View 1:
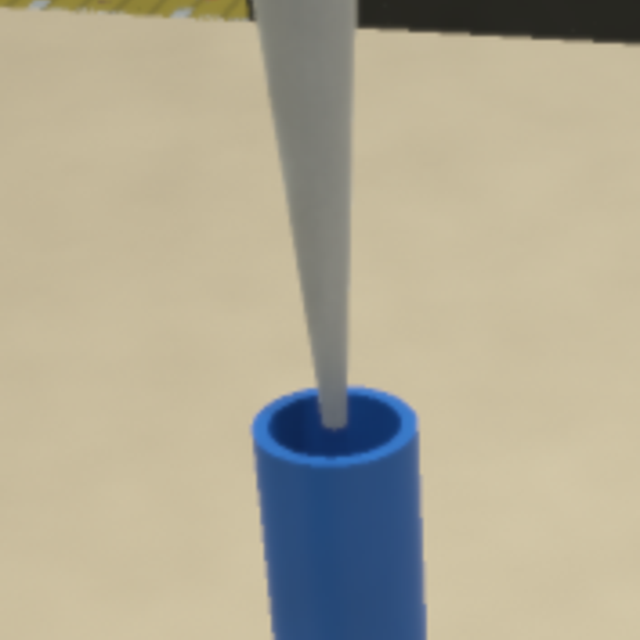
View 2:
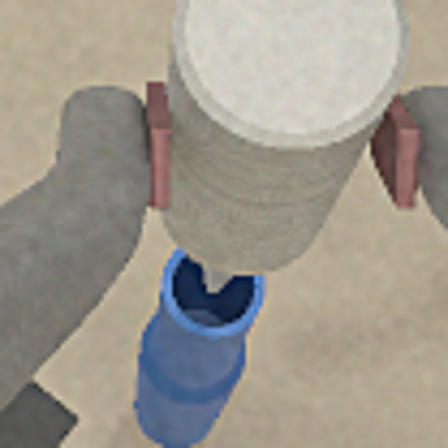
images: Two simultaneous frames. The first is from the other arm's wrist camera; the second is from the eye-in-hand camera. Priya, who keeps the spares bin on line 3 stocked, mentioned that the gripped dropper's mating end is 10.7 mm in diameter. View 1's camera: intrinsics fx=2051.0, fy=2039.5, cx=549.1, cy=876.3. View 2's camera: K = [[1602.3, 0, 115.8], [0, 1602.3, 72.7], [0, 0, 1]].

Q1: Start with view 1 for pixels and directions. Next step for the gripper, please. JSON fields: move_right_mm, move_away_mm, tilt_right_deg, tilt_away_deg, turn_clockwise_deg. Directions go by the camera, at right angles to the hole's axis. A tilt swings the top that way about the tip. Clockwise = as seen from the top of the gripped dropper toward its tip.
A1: {"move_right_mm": 0.0, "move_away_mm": 0.0, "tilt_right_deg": 0, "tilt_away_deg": 0, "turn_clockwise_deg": 0}
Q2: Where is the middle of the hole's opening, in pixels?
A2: (334, 424)
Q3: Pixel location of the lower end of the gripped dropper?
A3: (334, 422)
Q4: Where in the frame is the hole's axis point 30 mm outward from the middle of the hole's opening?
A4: (310, 83)
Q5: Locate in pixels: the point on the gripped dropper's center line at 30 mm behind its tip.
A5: (310, 81)
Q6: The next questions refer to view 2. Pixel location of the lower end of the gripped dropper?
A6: (213, 285)
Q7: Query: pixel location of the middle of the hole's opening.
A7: (213, 285)
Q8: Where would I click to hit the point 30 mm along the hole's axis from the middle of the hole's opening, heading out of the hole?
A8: (227, 240)
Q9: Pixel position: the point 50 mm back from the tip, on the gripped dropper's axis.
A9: (239, 202)
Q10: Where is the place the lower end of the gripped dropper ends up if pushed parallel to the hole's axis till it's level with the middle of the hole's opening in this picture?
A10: (213, 285)
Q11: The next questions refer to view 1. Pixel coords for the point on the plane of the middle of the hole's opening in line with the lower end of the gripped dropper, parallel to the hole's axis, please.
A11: (334, 424)
